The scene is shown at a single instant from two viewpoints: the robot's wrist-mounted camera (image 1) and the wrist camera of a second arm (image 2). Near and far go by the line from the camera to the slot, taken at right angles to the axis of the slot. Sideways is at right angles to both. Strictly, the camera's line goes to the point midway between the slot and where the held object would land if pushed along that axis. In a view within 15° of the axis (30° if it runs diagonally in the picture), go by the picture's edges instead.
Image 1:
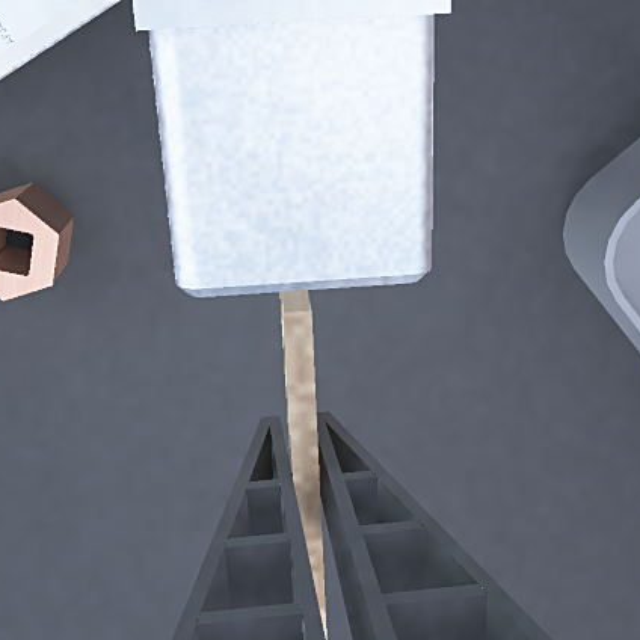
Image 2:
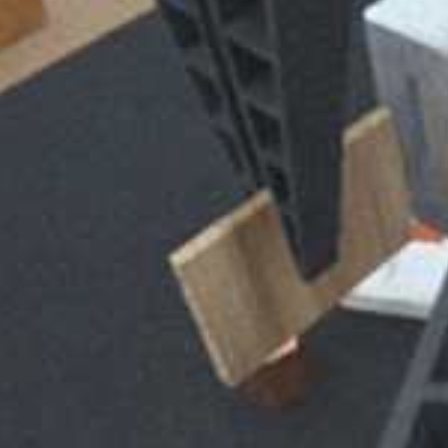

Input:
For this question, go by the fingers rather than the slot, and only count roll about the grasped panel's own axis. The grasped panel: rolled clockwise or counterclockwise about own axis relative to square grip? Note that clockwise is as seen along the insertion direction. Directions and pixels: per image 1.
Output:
Counterclockwise

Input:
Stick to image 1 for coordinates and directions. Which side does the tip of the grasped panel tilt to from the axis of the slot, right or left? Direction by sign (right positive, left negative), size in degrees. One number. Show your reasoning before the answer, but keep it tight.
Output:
Tip at [291, 270]
50 mm back along its center line: [305, 515]
If it were straight, that would be at [305, 515]
The difference has a component of 0.0 px left
At about 5.08 px/mm, that's 0.0 / 5.08 = 0.0 mm
Its tail end leans asin(0.0 / 50) = 0° that way
So: 0

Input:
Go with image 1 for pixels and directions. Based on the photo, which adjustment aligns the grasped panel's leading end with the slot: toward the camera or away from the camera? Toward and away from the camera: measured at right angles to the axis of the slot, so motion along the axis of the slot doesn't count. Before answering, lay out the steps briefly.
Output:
Image 1: tip at [291, 270], slot at [296, 226]
Image 2: tip at [399, 174], slot at [421, 140]
Let g be the gap along the axis, d the offset away from image 1's camera, and s the offset to the right in image 1
s ≈ -1.1 mm
In image 1 it looks 7.5 mm out along the axis: 0.97 g - 0.23 d = 7.5
In image 2 it looks 3.9 mm across the axis (down is positive): 0.73 d + 0.69 s = 3.9
Solving: g = 9.2 mm, d = 6.4 mm
So: Toward

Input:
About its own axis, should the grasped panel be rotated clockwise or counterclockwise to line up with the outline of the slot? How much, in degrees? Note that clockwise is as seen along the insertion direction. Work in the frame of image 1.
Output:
Clockwise, 1°
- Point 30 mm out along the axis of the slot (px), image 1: [304, 393]
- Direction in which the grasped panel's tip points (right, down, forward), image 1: [-0.05, -0.92, -0.39]
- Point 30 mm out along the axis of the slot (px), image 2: [343, 199]
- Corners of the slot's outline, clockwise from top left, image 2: [404, 70], [416, 76], [438, 204], [426, 198]
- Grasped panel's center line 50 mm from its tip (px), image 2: [264, 279]
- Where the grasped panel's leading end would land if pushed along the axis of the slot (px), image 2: [422, 157]
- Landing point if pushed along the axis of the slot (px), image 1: [289, 217]

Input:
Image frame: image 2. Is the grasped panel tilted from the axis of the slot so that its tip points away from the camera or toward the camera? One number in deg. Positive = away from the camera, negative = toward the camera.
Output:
0
